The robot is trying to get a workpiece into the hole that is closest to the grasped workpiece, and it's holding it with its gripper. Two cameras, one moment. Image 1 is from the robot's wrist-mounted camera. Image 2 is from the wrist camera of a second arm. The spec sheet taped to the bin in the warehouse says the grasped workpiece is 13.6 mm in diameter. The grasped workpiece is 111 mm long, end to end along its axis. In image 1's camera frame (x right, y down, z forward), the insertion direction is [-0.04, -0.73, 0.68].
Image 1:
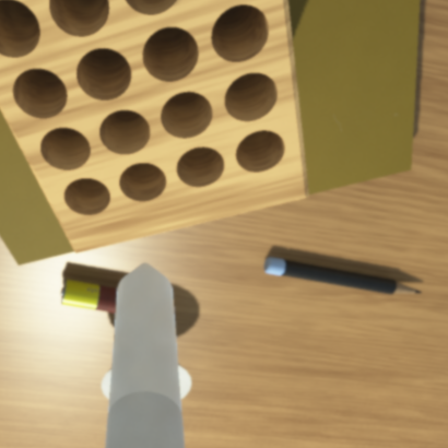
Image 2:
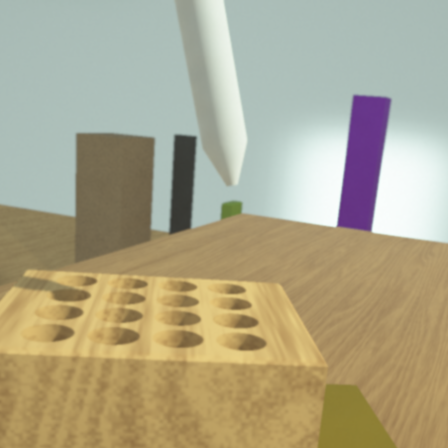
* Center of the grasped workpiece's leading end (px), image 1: [144, 268]
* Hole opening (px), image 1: [142, 182]
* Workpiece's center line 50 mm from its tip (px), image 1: [144, 399]
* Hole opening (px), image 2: [235, 320]
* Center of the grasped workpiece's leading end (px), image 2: [232, 185]
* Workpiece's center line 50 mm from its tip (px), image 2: [200, 9]
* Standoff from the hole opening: 43 mm
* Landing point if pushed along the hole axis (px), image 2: [221, 319]
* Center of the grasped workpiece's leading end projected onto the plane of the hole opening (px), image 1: [140, 170]
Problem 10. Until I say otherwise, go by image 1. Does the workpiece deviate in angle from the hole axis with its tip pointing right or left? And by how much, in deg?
Right, 1.4°
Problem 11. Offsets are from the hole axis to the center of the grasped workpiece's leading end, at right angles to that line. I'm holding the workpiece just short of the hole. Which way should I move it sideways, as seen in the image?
Right.
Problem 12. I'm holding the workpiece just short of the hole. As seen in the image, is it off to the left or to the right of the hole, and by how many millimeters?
To the left, 1 mm
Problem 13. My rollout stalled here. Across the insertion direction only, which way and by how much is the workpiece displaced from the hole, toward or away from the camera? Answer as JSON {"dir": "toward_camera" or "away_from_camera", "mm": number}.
{"dir": "toward_camera", "mm": 5}
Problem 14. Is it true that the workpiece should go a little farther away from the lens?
Yes
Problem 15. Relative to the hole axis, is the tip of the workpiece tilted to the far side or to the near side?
Far side
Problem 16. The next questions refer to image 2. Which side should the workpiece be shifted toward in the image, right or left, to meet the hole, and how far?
Right, 5 mm
